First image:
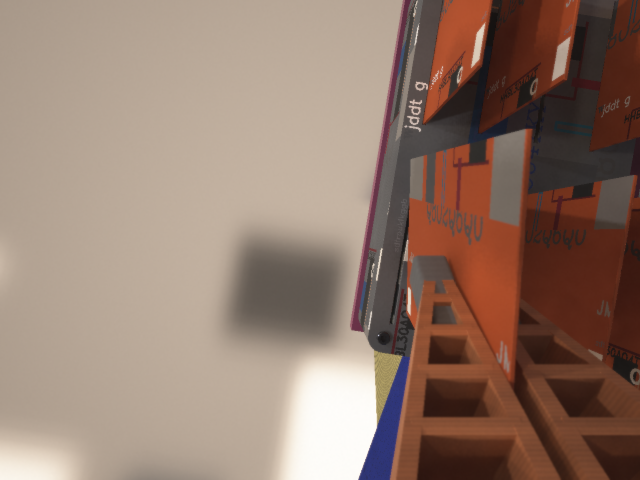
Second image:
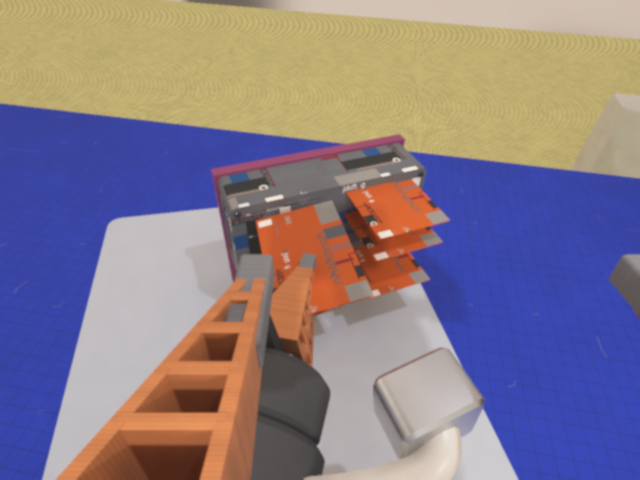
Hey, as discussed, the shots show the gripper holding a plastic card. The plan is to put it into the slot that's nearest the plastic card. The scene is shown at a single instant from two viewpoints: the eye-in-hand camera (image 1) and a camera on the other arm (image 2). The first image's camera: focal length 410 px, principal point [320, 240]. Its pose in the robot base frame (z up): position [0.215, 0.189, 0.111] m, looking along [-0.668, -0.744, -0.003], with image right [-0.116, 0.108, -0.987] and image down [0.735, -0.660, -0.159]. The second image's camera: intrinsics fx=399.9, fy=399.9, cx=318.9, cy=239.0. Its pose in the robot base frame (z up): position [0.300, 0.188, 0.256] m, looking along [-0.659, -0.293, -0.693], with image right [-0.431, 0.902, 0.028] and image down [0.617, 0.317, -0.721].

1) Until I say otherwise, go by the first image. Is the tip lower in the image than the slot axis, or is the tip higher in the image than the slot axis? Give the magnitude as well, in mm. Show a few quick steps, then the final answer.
Tip at [409, 237], slot at [403, 250]
Gap along the axis ≈ 6.1 mm
Pushed straight in, it lands at [405, 237]
Its miss has a component of 13.1 px up in the image
Scale that way ≈ 2.74 px/mm
Offset = 13.1 / 2.74 = 4.8 mm
Answer: Higher, 4.8 mm
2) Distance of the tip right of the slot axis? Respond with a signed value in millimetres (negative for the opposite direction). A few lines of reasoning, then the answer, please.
Tip at [409, 237], slot at [403, 250]
Gap along the axis ≈ 6.1 mm
Pushed straight in, it lands at [405, 237]
Its miss has a component of 2.2 px right
Scale that way ≈ 2.75 px/mm
Offset = 2.2 / 2.75 = 0.8 mm
Answer: 0.8
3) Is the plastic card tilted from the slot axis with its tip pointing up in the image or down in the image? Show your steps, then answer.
Tip at [409, 237]
50 mm back along its center line: [447, 269]
If it were straight, that would be at [457, 240]
The difference has a component of 29.0 px down in the image
At about 4.38 px/mm, that's 29.0 / 4.38 = 6.6 mm
Its back end leans asin(6.6 / 50) = 8° that way, so its tip points up in the image
Answer: Up
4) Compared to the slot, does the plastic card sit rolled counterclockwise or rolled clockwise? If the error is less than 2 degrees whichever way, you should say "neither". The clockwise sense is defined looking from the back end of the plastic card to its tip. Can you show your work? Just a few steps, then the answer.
Across its tip, its midline runs from [407, 308] to [411, 163]
Matched to the slot, that would run from [396, 307] to [423, 164]
So it's rolled about 9° counterclockwise
Answer: Counterclockwise
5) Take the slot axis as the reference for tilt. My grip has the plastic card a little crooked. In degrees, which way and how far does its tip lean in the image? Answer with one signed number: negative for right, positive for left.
-2°
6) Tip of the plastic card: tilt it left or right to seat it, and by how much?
Left by 2°
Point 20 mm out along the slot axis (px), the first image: [416, 253]
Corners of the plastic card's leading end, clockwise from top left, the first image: [410, 163], [413, 163], [408, 308], [406, 308]
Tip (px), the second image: [294, 210]
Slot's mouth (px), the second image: [284, 206]
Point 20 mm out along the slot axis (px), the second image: [294, 224]
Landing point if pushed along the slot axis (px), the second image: [291, 205]
